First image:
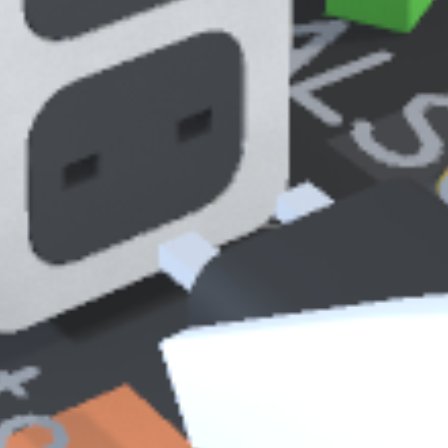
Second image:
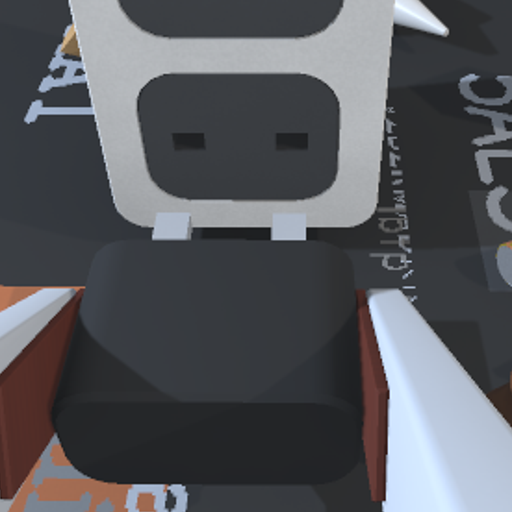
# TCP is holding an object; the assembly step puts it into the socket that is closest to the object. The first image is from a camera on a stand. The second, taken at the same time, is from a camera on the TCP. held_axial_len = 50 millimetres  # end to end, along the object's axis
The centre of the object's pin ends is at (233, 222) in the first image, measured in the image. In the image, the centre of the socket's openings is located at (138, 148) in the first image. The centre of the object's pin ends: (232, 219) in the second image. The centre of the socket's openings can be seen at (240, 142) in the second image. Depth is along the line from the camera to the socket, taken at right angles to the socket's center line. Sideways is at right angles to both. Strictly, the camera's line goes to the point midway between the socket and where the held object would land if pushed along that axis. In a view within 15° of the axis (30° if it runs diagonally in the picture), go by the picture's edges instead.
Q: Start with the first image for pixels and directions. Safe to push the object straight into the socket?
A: Yes. It's lined up and straight, so push it straight in.

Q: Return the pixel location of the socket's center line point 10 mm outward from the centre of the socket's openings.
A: (176, 177)

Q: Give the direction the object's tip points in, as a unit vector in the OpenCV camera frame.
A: [-0.56, -0.33, 0.76]

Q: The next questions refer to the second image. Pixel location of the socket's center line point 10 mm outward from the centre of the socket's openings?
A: (237, 171)

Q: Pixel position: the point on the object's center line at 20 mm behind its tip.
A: (224, 296)

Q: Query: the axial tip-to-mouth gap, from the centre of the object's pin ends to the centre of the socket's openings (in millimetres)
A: 24.7

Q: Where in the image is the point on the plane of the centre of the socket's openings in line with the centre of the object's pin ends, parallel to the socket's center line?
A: (240, 141)

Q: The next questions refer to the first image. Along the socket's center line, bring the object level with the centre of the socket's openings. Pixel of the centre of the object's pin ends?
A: (138, 148)
